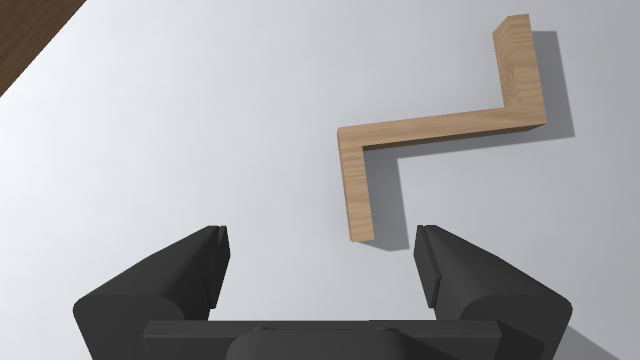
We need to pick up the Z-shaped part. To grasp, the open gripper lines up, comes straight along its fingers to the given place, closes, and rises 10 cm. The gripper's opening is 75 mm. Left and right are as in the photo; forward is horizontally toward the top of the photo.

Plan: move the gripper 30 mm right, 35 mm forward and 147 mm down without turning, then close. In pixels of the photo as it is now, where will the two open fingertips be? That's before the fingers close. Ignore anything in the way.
[311, 182] and [409, 182]

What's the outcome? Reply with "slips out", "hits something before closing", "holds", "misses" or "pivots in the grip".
holds
